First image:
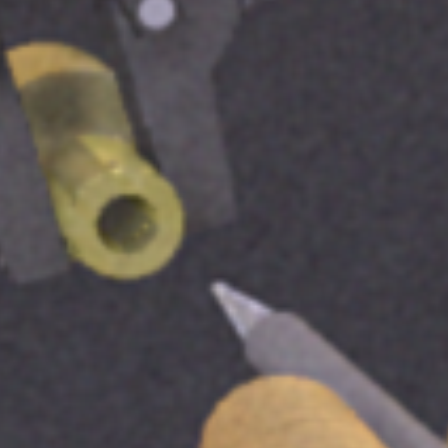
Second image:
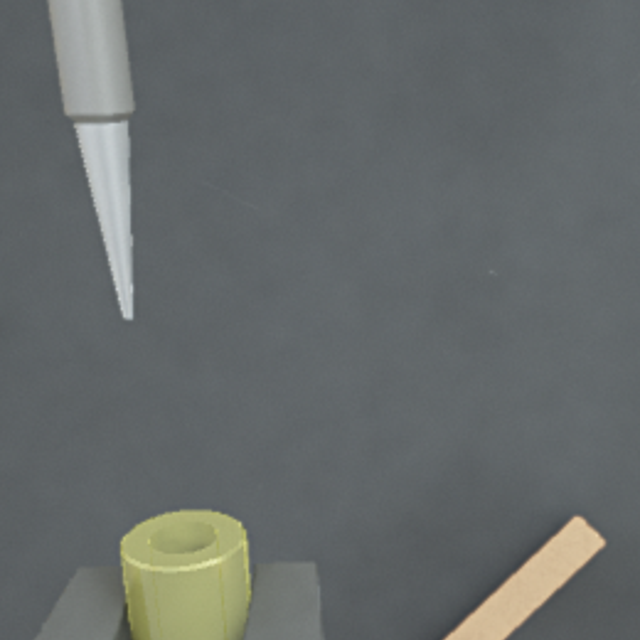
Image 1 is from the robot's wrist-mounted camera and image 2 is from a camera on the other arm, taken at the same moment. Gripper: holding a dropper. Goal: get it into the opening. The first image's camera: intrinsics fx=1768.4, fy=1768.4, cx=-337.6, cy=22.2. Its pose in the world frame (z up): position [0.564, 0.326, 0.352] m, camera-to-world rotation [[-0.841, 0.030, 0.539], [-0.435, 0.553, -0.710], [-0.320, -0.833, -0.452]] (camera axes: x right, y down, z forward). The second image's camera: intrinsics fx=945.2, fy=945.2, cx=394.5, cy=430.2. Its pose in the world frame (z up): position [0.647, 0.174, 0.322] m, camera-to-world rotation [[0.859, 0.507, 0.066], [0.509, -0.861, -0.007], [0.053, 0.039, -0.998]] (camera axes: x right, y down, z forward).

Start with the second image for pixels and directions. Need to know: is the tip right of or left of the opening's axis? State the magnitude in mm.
3.6 mm left
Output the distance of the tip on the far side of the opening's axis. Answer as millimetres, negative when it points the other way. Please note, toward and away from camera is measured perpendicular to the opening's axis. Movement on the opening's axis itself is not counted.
2.7
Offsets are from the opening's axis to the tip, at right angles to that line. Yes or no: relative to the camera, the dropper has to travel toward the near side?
Yes
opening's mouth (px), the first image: (127, 224)
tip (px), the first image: (217, 287)
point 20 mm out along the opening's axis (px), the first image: (164, 266)
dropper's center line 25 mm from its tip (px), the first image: (287, 353)
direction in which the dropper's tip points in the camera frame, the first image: [0.03, -0.12, 0.99]
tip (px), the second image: (128, 317)
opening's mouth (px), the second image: (183, 537)
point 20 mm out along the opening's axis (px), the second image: (167, 383)
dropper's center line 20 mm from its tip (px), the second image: (103, 133)
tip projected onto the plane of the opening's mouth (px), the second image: (153, 530)
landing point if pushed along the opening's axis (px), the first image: (161, 228)
